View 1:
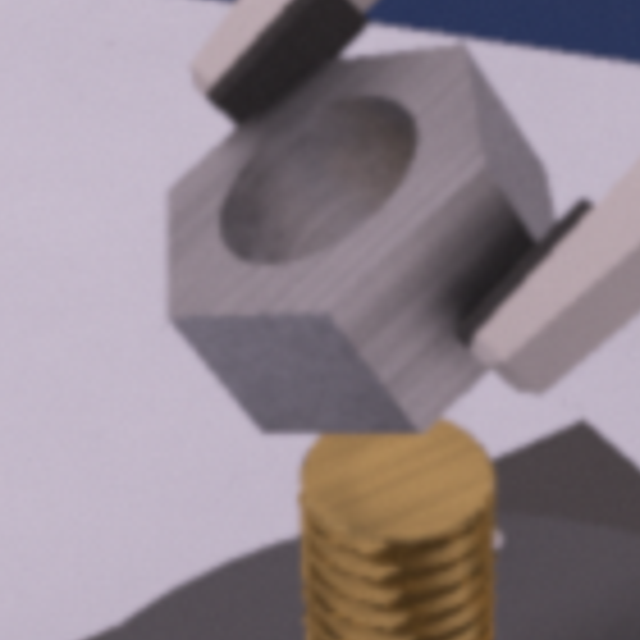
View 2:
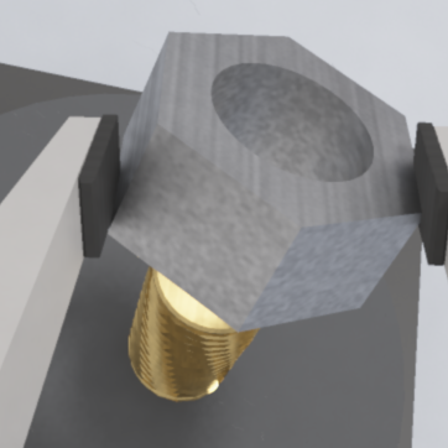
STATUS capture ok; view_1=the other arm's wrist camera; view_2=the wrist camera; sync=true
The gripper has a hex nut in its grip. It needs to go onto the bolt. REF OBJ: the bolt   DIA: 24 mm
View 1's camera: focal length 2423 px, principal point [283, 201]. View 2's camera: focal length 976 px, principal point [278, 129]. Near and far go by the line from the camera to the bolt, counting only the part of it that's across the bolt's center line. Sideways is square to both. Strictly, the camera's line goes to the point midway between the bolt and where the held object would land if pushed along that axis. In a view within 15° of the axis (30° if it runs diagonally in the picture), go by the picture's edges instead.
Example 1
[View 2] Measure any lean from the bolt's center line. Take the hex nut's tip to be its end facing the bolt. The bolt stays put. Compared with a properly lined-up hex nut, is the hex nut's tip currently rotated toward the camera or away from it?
The tip is rotated 28° toward the camera.

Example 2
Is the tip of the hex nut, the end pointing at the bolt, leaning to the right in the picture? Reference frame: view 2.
No

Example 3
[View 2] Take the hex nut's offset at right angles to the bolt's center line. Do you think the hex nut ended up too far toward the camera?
Yes

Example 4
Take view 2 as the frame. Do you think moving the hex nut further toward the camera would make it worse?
Yes

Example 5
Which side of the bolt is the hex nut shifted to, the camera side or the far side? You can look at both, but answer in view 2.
The camera side, 1.5 mm.
